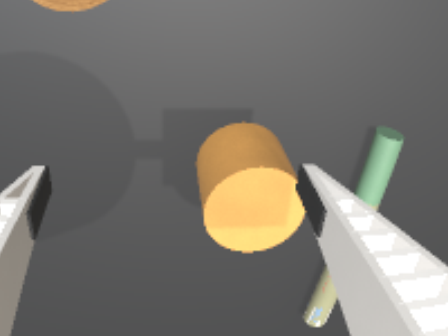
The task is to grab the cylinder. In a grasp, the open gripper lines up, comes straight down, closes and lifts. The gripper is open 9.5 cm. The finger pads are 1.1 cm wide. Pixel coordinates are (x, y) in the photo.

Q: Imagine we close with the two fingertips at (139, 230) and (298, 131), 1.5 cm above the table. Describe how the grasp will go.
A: It's held firmly, and lifts cleanly.
